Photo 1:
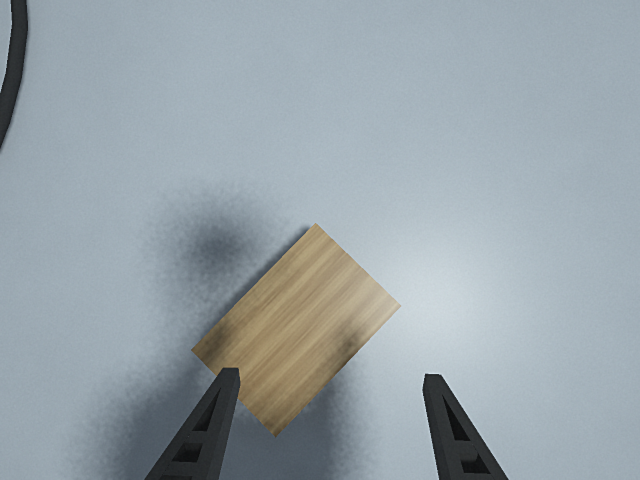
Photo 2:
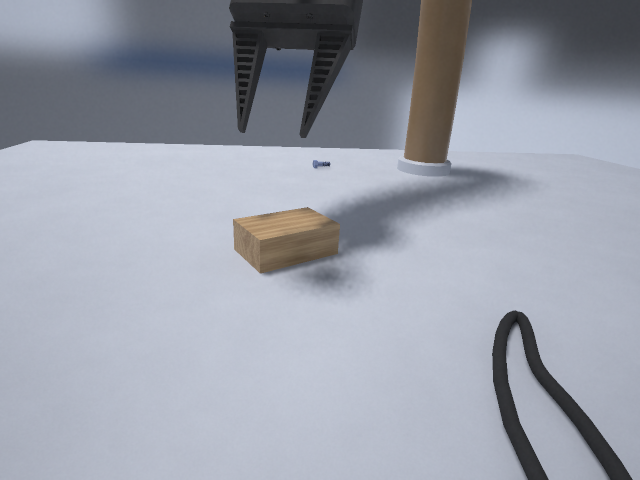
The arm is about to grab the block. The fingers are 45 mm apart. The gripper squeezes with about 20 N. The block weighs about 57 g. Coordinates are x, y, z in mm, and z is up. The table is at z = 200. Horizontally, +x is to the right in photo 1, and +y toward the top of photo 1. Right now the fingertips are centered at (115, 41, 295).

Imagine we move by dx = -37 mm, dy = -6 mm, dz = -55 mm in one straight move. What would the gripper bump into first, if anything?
Nothing

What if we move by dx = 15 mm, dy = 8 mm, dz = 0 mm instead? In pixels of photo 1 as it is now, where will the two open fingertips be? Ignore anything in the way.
(301, 343) and (485, 349)

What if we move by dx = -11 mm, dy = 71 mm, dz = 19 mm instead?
(175, 61) and (384, 62)
